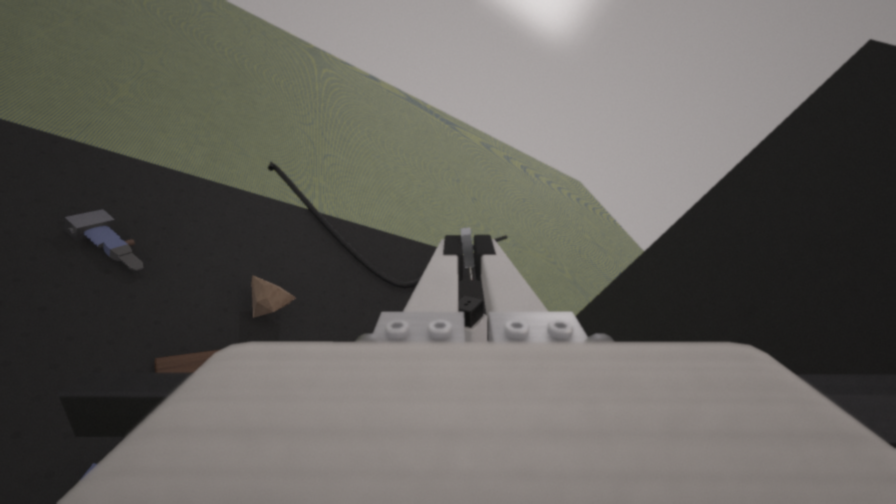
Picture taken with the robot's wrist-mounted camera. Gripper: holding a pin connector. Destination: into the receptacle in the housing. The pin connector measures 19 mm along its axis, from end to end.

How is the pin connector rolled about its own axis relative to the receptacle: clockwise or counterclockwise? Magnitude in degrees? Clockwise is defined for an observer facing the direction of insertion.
Unclear from this view: somewhere between 14.0° clockwise and 35.0° counterclockwise. A closer look or another angle would help.
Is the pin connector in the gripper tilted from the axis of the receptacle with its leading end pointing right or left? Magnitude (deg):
5.8° right
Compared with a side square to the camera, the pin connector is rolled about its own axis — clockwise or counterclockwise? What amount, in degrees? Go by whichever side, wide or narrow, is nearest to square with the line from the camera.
Hard to tell from this view: somewhere between 7.0° clockwise and 43.0° counterclockwise. A closer look or another angle would help.
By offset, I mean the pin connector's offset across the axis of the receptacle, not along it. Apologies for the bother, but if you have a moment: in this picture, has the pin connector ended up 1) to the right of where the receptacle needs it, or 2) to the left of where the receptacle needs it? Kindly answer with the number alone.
1
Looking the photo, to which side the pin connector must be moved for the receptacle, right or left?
Left
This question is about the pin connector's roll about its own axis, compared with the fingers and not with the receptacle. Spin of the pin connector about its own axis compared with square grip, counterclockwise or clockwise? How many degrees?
Hard to tell from this view: probably between 14.0° clockwise and 35.0° counterclockwise. I'd look again from closer, or from another side.
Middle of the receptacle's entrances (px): [467, 303]
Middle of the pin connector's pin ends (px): [471, 277]
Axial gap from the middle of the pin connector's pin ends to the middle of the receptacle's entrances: 10.4 mm
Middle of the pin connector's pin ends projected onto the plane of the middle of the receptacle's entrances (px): [471, 302]
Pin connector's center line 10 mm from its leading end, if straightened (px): [471, 252]
